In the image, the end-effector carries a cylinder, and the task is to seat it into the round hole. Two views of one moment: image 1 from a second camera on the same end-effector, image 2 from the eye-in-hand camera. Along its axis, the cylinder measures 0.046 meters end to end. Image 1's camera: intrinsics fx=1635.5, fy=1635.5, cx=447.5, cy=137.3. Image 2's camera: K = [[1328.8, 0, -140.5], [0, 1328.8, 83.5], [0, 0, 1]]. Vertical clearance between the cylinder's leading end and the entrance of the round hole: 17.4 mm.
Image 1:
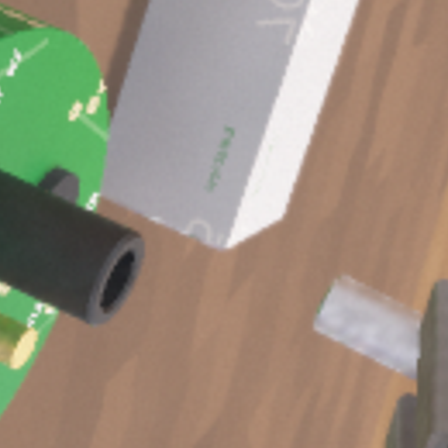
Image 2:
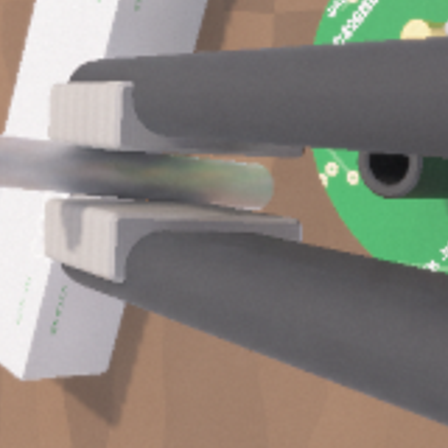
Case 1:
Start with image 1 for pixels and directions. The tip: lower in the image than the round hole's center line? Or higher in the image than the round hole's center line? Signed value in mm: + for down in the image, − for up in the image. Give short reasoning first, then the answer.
Tip at (326, 300), round hole at (120, 280)
Gap along the axis ≈ 17.4 mm
Pushed straight in, it lands at (154, 222)
Its miss has a component of 67.5 px up in the image
Scale that way ≈ 11.33 px/mm
Offset = 67.5 / 11.33 = 6.0 mm
=> -6.0
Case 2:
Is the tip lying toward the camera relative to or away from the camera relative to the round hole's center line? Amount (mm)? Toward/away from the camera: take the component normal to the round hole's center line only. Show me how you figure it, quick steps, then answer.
Image 1: tip at (326, 300), round hole at (120, 280)
Image 2: tip at (257, 187), round hole at (387, 161)
Let g be the gap along the axis, d the offset away from image 1's camera, and s the offset downward in image 1
s ≈ -6.0 mm
In image 1 it looks 16.9 mm out along the axis: 0.95 g + 0.32 d + 0.01 s = 16.9
In image 2 it looks 3.5 mm across the axis (down is positive): -0.66 d - 0.75 s = 3.5
Solving: g = 17.3 mm, d = 1.5 mm
=> Away, 1.5 mm
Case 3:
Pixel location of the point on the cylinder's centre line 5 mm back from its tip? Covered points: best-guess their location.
(376, 325)
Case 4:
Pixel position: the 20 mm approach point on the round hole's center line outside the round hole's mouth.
(321, 373)
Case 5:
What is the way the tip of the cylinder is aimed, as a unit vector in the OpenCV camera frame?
[-0.89, -0.43, 0.15]
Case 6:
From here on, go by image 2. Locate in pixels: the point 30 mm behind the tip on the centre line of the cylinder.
(65, 167)
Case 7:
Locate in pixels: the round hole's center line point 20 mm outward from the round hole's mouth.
(277, 158)
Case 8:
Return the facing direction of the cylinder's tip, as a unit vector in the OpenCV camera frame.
[0.84, 0.11, 0.53]
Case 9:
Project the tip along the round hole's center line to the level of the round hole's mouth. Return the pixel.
(352, 188)
